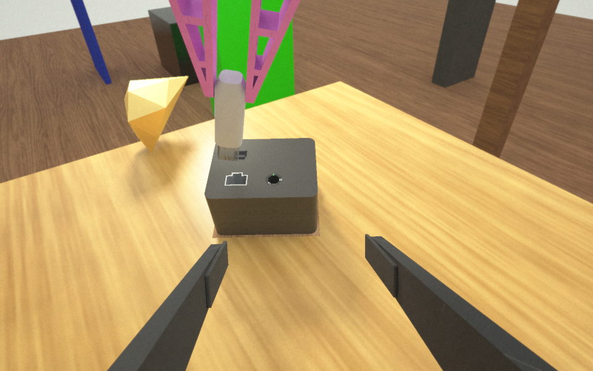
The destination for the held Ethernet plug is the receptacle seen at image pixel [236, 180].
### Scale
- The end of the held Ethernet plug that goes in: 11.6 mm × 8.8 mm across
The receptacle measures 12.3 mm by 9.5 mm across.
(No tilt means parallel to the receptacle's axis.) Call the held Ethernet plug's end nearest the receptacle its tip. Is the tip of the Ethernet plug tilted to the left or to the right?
The tip is tilted to the left.
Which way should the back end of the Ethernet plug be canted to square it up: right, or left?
It should be canted left.
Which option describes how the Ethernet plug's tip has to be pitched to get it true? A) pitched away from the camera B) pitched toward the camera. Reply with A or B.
B
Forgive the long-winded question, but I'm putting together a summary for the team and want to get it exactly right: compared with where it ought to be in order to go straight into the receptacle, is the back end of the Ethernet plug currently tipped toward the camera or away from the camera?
Toward
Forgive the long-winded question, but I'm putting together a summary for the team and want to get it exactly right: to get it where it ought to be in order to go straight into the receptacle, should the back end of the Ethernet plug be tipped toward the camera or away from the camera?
Away
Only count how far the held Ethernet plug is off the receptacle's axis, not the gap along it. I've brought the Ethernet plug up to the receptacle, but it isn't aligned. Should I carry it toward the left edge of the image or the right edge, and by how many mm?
The right edge, 1.5 mm
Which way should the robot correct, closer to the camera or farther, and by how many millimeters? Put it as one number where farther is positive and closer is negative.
-7.8 mm
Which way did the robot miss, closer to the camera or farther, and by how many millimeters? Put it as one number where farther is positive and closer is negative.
+7.8 mm
